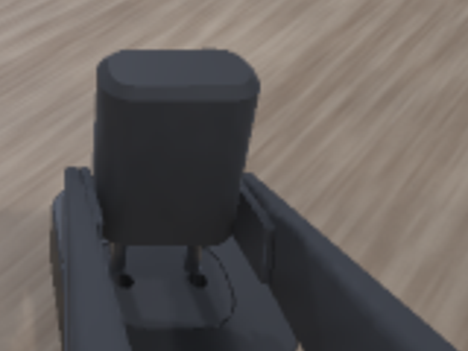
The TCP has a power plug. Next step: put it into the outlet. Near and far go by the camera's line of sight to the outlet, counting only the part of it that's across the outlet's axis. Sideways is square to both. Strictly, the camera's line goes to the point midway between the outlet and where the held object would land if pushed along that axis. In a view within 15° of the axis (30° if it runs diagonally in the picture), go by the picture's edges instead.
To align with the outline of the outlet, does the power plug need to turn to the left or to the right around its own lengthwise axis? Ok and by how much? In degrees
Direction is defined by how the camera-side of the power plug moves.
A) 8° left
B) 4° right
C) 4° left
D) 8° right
B
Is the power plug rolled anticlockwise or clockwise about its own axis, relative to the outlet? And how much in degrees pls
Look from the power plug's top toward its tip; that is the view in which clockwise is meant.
Clockwise, 4°
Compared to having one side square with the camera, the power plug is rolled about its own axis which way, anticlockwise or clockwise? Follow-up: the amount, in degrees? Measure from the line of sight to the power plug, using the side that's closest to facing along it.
Anticlockwise, 15°
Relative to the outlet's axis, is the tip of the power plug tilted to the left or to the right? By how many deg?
Right, 2°
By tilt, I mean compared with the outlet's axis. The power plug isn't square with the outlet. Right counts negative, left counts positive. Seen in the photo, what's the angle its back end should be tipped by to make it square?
-2°
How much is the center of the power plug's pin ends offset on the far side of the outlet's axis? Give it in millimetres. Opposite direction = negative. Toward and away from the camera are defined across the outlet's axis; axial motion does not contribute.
2.4
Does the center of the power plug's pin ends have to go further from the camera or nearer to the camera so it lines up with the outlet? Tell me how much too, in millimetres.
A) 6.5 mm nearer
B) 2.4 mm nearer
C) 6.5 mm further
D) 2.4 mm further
B
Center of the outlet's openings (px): [161, 280]
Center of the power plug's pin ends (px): [153, 267]
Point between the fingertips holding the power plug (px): [155, 192]
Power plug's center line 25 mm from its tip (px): [161, 198]
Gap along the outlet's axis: 1.2 mm
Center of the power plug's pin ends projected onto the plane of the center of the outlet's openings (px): [152, 270]
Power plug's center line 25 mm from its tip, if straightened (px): [165, 198]
